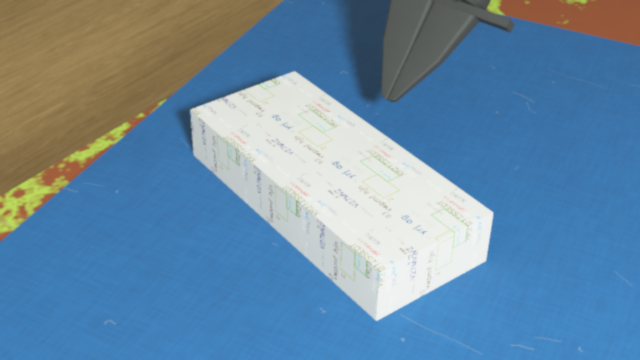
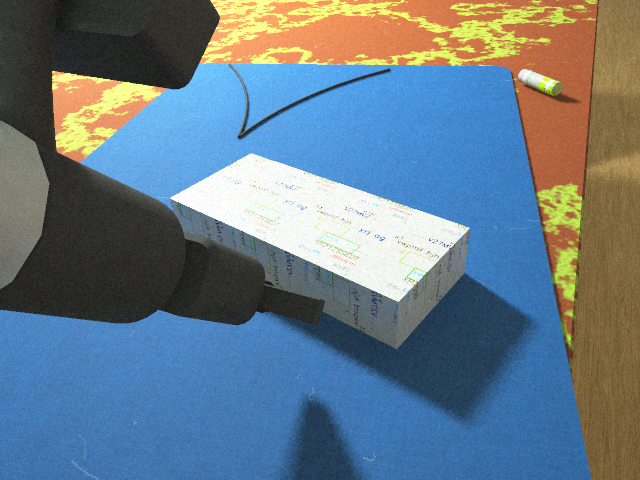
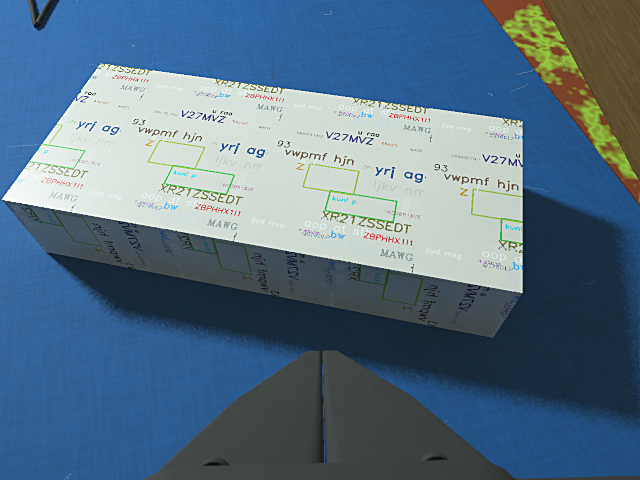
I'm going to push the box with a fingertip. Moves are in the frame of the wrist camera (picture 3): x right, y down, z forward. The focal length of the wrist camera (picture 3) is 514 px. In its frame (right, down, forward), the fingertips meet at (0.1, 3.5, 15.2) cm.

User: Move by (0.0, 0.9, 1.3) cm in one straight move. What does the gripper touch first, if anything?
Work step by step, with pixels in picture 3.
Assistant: Path of the gripper's tip: (322, 357) to (322, 374)
Height above the table: 2.9 cm to 1.4 cm
Nothing is in the way.
Answer: Nothing
